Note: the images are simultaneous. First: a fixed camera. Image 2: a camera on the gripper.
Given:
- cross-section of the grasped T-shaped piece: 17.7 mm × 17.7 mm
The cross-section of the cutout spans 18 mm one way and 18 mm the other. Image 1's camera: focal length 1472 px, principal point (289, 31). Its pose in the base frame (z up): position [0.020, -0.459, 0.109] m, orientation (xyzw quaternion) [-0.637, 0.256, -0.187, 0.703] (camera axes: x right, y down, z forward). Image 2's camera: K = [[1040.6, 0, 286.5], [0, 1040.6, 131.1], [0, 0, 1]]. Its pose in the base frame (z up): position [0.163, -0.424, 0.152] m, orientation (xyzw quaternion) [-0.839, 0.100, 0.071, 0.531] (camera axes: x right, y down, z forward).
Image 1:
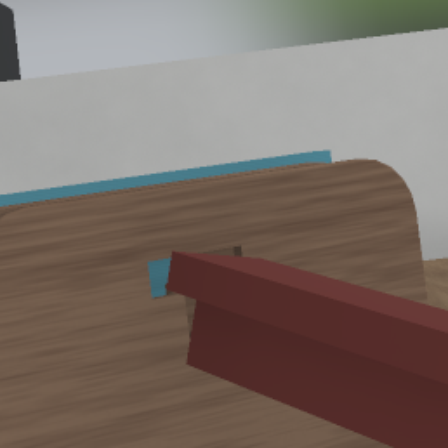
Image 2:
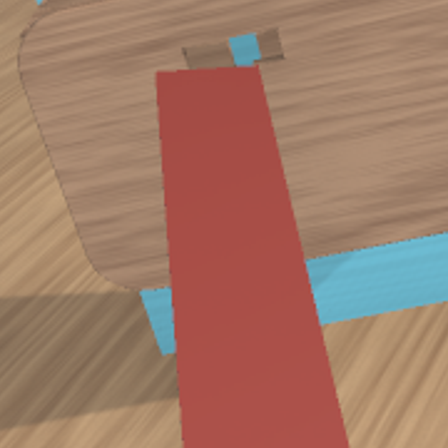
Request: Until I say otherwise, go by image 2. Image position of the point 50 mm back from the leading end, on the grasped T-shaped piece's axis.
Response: (237, 302)
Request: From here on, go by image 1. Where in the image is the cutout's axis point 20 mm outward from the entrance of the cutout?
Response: (259, 312)
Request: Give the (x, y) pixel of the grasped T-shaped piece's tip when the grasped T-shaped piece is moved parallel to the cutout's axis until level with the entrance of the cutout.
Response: (173, 304)
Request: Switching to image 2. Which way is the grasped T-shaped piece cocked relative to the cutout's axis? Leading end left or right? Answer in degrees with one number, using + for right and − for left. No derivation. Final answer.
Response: -9.2
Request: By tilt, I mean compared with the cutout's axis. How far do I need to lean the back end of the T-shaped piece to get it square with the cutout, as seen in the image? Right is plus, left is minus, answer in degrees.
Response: -9.2°
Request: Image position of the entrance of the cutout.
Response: (241, 82)
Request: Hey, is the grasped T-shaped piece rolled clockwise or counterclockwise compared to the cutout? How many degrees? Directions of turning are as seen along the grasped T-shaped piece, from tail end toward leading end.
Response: clockwise, 13.1°
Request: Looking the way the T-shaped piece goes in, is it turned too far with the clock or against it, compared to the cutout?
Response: With it
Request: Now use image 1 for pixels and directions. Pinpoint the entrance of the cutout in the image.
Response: (201, 306)
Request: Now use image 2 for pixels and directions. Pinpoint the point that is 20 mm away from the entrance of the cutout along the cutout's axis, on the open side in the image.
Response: (236, 128)
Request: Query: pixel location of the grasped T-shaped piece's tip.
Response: (208, 108)
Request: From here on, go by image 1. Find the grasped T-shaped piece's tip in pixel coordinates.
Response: (204, 308)
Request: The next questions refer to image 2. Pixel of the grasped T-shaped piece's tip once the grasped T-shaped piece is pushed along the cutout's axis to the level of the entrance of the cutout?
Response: (212, 82)
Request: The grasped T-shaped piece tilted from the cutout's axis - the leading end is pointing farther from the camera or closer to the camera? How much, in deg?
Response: closer, 6.7°
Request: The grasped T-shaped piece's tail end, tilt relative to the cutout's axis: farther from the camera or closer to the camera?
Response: farther
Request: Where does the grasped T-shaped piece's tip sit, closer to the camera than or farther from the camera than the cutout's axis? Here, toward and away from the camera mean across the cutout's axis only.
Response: farther
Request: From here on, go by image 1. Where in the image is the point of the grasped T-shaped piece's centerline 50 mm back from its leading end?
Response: (414, 379)
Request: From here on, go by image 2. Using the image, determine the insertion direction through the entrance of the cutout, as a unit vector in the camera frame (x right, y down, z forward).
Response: [0.00, -0.44, 0.90]
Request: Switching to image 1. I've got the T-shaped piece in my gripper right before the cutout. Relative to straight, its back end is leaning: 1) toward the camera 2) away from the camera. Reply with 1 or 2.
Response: 2
